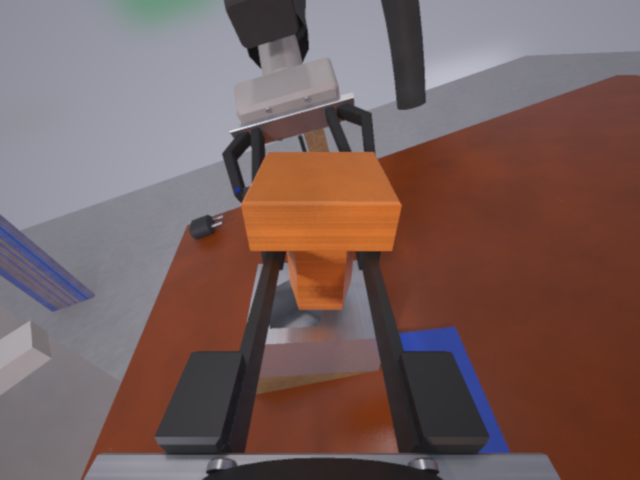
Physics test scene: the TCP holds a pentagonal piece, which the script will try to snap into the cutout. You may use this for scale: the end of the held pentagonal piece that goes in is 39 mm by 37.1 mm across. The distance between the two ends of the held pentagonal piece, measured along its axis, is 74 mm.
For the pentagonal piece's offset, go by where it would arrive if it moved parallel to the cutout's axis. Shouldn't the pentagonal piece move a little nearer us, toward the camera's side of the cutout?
Yes
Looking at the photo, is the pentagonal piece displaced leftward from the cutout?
No
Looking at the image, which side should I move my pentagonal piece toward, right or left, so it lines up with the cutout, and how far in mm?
Left, 16.2 mm
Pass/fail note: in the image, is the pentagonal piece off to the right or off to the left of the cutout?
Off to the right
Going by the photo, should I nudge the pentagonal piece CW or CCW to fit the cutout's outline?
Nudge it 3° CCW.
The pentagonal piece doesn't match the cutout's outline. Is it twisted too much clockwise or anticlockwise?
clockwise
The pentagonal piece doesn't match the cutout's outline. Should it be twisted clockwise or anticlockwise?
anticlockwise
